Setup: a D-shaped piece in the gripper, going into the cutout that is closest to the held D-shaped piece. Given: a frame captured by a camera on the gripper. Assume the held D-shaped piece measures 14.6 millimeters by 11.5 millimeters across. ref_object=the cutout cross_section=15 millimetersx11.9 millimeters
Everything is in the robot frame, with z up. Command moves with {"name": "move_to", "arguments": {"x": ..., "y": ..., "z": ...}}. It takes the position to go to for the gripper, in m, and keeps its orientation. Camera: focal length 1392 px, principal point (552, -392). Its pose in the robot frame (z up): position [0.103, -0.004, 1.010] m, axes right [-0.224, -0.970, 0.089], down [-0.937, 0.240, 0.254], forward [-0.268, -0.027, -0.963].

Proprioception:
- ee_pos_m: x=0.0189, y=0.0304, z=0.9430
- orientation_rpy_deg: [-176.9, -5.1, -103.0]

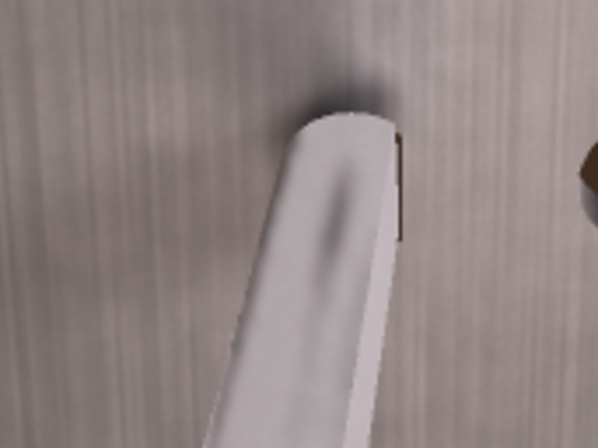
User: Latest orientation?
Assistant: [-176.9, -5.1, -103.0]
